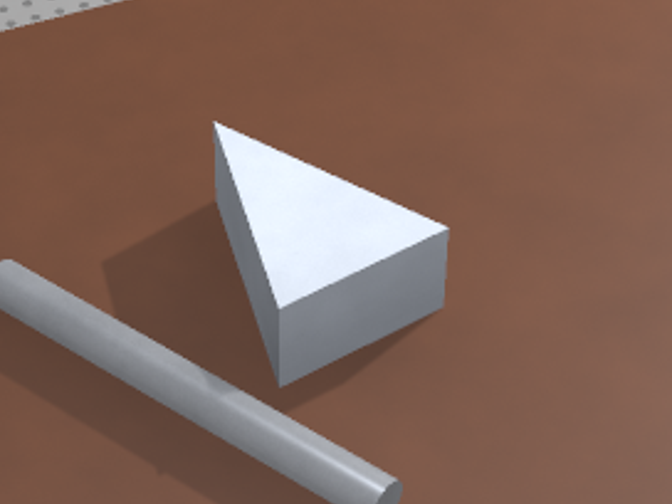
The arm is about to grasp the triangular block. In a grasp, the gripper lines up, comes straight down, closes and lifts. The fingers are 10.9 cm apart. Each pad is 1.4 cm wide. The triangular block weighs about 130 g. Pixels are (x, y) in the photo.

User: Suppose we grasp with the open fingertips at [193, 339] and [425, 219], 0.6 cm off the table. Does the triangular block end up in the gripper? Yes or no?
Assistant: Yes
